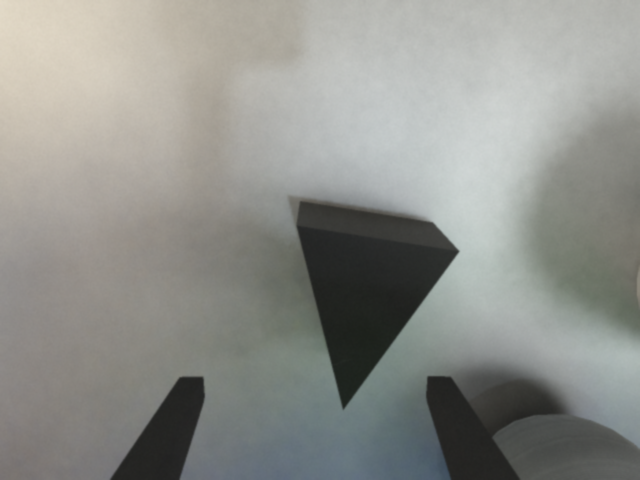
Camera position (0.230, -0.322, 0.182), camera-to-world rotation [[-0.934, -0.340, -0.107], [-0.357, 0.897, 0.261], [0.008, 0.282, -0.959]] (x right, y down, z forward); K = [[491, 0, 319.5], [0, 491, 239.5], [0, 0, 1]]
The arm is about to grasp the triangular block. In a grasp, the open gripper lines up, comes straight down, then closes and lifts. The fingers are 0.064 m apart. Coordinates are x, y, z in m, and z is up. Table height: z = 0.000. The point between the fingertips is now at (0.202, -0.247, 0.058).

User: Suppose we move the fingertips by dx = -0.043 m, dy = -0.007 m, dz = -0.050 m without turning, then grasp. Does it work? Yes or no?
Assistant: No
